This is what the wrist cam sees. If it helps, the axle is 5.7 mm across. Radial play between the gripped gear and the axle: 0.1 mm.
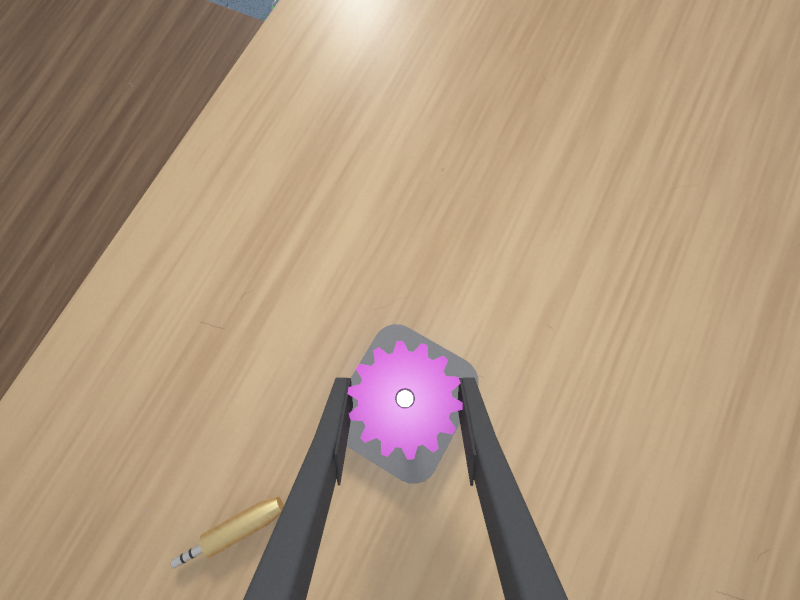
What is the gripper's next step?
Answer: It's lined up and straight, so slide it straight on.

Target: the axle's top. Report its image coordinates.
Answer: [405, 398]

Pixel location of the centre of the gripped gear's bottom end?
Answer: [405, 398]

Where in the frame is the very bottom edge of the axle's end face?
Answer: [405, 407]

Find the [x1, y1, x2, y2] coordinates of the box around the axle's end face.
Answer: [397, 390, 413, 407]

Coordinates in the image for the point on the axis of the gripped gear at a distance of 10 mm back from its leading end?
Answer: [405, 398]

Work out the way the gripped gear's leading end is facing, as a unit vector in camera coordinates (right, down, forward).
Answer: [0.01, 0.23, 0.97]

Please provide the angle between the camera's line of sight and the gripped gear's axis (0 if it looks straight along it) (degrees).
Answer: 0

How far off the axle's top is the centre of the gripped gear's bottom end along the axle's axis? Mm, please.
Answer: Hard to tell when looking along the axis: about 4 to 20 mm. A side view would help.

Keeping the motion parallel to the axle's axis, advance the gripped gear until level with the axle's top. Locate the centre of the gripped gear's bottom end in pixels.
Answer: [405, 398]

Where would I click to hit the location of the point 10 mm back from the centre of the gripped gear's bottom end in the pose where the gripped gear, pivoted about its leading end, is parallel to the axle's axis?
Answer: [405, 398]
